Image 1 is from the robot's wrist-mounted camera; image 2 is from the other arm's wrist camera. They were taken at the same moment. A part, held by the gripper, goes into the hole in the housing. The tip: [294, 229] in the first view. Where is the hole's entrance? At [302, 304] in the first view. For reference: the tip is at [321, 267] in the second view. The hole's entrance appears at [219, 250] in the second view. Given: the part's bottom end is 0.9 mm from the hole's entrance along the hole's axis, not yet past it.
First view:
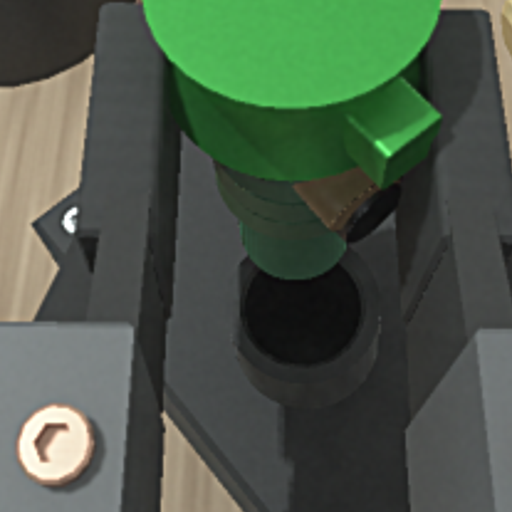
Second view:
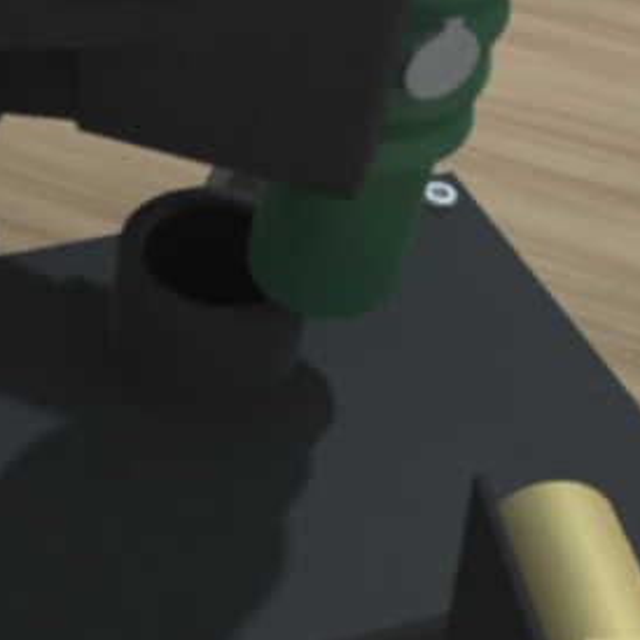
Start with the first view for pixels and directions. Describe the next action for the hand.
Swing the part's rear end 2° to the left, pivoting on its tip. Move the part 1.0 cm toward the viewer. Then slide it straight in.
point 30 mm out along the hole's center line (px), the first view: [291, 203]
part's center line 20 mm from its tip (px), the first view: [293, 160]
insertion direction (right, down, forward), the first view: [0.08, 0.56, 0.82]
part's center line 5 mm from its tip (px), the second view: [332, 227]
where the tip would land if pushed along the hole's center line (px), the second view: [319, 275]
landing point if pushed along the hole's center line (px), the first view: [295, 231]
